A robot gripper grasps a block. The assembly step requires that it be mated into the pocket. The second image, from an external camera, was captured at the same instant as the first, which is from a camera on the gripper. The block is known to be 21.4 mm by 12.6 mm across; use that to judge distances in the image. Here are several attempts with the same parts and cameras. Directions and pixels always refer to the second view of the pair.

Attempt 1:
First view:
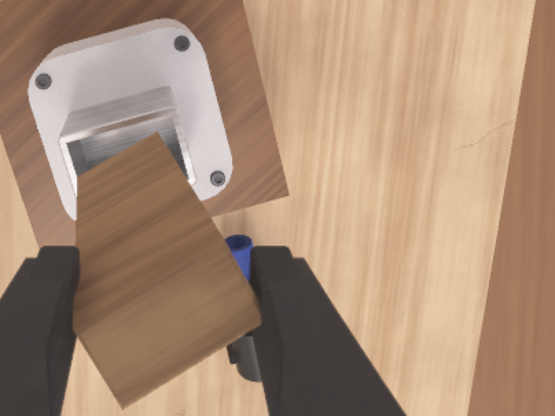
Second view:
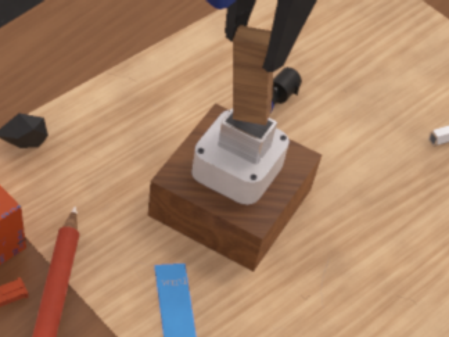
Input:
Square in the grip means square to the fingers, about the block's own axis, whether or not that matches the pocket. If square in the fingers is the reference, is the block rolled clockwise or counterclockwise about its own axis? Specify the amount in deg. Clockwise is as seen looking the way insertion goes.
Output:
counterclockwise, 29 degrees
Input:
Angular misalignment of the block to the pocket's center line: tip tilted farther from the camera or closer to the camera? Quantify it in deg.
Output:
farther, 2 degrees
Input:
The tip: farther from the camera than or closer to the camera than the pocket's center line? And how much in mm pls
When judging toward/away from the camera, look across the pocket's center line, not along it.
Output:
farther, 1.9 mm
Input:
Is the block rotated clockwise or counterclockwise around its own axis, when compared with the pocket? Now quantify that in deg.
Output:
counterclockwise, 13 degrees
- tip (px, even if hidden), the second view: (251, 115)
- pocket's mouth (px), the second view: (249, 122)
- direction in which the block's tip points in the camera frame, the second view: [0.09, 0.51, 0.85]
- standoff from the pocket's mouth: 3.9 mm

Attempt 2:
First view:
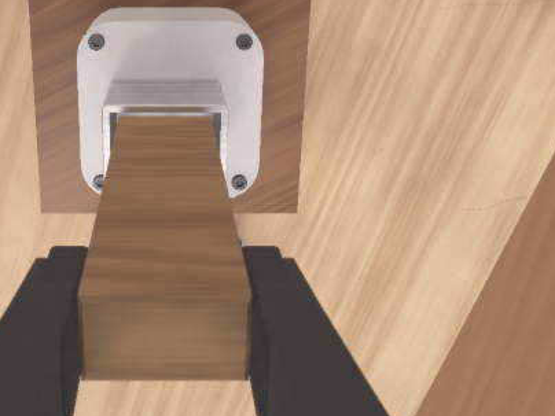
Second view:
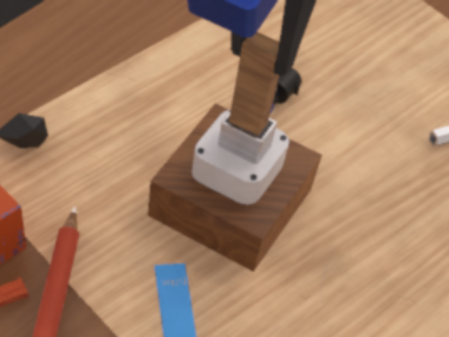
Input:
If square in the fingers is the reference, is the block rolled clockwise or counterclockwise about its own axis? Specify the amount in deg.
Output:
0 degrees
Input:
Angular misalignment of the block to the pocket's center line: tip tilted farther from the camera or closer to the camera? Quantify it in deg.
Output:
0 degrees
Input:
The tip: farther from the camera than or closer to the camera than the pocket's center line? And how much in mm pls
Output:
closer, 1.9 mm
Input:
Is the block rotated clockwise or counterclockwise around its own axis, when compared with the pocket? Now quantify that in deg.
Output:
0 degrees
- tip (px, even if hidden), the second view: (248, 123)
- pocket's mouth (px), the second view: (249, 122)
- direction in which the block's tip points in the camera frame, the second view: [-0.04, 0.51, 0.86]
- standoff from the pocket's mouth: 0.8 mm

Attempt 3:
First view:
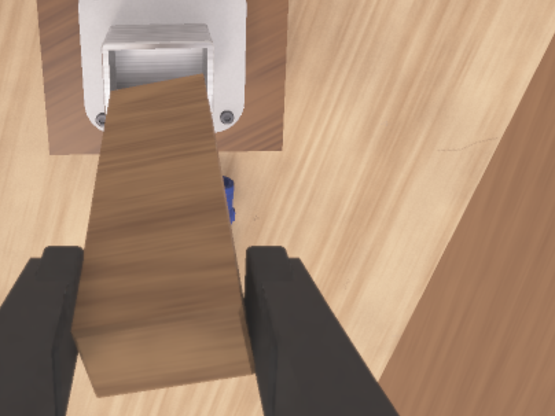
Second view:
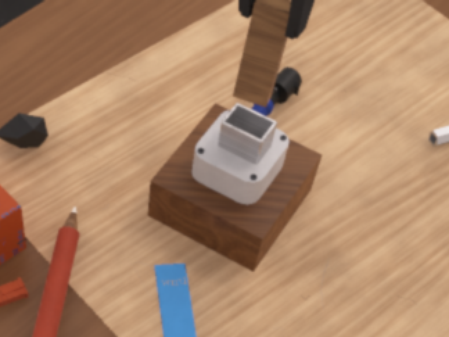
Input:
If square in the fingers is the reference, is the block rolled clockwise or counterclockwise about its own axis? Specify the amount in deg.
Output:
counterclockwise, 12 degrees
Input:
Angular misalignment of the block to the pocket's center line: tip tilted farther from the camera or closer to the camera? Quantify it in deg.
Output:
closer, 8 degrees
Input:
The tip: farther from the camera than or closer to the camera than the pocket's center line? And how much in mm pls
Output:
closer, 1.0 mm
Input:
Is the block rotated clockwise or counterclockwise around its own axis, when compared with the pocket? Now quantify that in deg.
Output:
counterclockwise, 11 degrees
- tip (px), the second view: (251, 96)
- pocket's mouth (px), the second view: (249, 122)
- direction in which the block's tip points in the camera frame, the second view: [-0.11, 0.61, 0.78]
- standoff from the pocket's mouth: 22.3 mm

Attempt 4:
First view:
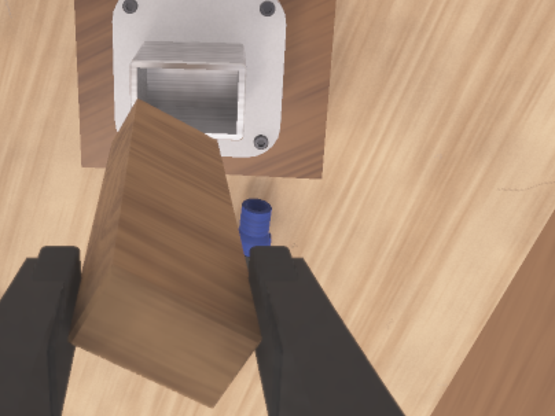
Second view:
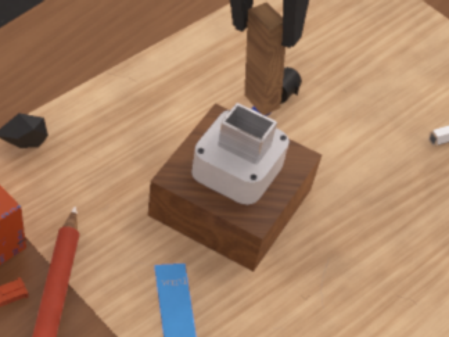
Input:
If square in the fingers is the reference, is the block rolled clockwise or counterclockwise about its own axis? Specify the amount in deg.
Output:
clockwise, 29 degrees
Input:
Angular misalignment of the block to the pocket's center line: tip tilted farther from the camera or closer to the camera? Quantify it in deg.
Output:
closer, 1 degree
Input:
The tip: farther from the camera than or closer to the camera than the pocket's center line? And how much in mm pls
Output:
farther, 2.6 mm
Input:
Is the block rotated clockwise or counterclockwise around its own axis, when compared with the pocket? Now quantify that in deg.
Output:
clockwise, 29 degrees
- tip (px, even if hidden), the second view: (262, 102)
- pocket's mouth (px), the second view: (249, 122)
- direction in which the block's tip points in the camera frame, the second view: [0.06, 0.55, 0.83]
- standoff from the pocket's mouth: 15.7 mm
